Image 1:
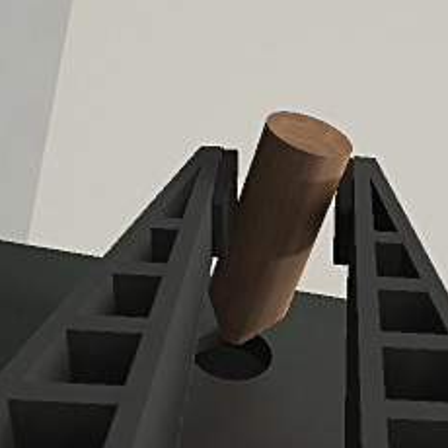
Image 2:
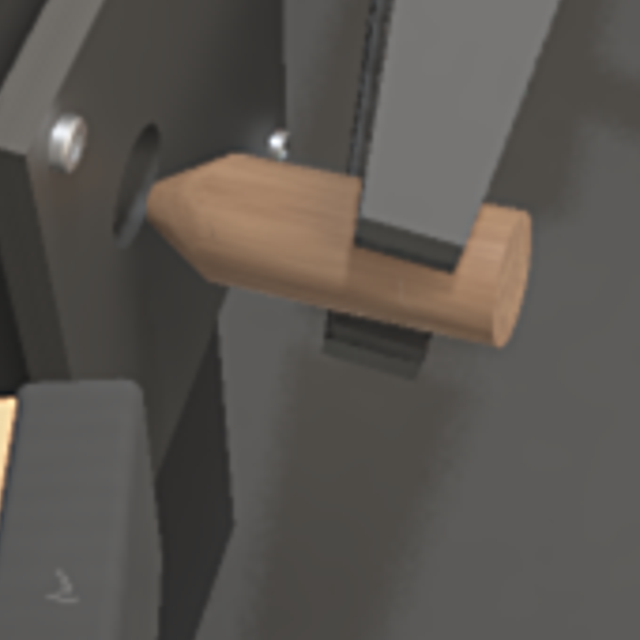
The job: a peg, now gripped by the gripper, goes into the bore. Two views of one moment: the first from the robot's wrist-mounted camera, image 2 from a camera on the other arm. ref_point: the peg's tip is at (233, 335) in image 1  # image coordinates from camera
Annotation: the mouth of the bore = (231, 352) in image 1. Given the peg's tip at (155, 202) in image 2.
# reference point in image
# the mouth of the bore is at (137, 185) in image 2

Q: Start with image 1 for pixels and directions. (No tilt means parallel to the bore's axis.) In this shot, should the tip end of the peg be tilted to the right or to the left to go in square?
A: It should be tilted to the right.

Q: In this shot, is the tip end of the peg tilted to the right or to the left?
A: It's tilted to the left.

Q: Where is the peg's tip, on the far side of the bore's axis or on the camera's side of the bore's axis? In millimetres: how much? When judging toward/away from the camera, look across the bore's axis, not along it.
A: 1.2 mm to the far side

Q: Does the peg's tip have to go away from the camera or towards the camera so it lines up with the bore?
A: Towards

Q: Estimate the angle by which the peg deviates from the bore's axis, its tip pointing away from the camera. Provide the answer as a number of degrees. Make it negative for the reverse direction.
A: -2.8

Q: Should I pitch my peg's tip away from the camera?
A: Yes.
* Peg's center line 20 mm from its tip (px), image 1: (274, 228)
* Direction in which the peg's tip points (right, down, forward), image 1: [-0.36, 0.83, 0.43]
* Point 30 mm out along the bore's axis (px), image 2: (437, 262)
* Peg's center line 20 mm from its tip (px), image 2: (350, 244)
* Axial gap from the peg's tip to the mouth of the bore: 2.3 mm
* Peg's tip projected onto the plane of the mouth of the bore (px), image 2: (133, 196)
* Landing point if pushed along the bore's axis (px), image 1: (231, 346)

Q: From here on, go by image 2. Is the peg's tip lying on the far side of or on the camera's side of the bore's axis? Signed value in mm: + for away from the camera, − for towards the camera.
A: -0.5

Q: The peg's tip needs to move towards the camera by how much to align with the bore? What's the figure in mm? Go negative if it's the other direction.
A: -0.5
